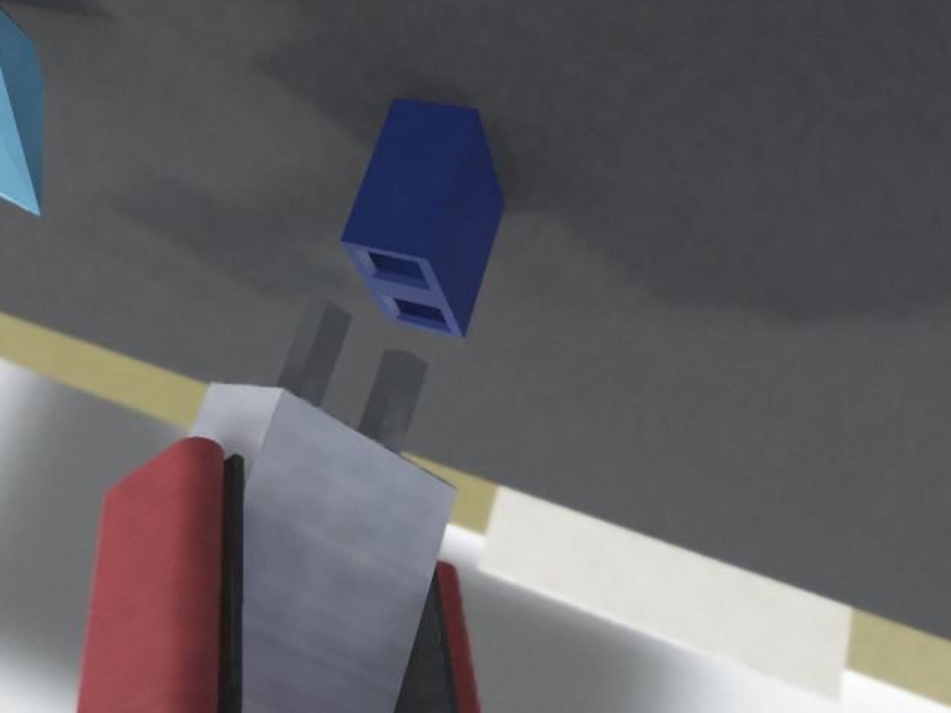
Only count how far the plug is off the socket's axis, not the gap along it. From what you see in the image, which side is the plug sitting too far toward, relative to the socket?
The left
